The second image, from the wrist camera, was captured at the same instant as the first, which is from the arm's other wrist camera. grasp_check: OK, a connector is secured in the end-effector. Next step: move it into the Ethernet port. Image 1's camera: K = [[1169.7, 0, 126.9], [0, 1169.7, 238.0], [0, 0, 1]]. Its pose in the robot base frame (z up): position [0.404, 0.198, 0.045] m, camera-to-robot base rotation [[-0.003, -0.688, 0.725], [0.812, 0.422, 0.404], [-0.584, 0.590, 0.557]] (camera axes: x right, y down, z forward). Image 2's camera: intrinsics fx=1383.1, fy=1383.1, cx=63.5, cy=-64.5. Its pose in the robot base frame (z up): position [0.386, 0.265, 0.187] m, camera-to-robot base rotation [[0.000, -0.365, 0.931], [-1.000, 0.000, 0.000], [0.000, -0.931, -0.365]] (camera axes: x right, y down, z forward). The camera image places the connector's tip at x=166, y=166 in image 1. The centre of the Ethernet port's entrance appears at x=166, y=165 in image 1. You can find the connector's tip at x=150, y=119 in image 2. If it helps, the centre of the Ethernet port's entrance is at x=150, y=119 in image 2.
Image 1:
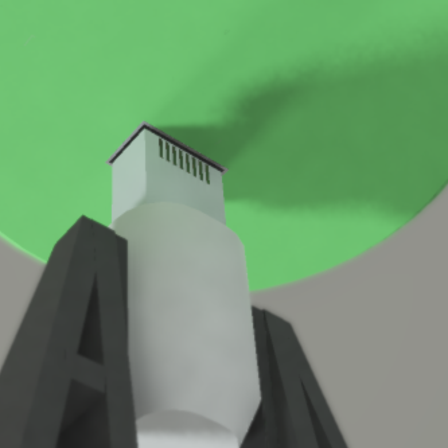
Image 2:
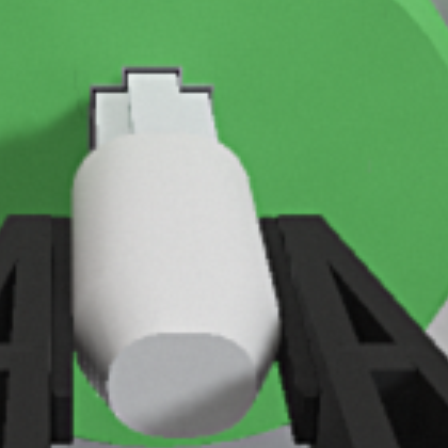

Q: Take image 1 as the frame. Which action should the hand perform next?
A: It's lined up and straight, so guide it straight in.
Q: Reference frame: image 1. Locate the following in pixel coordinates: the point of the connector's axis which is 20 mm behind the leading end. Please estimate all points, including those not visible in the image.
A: x=172, y=284
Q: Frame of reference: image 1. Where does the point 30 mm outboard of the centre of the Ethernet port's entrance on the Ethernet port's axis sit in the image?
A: x=174, y=352
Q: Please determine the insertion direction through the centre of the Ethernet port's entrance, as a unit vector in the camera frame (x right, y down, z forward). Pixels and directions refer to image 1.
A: [0.00, -0.69, 0.73]
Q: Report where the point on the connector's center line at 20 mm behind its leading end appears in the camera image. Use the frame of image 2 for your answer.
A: x=163, y=227
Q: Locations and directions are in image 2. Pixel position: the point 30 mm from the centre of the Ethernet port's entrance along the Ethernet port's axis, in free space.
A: x=171, y=292
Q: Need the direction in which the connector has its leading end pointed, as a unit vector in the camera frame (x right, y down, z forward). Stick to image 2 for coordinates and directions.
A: [0.00, -0.37, 0.93]
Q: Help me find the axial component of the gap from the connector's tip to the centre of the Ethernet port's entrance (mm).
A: 0.1 mm
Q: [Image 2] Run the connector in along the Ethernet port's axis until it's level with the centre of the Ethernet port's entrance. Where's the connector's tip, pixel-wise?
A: x=150, y=119
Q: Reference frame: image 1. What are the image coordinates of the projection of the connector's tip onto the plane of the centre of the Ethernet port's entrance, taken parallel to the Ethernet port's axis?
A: x=166, y=165
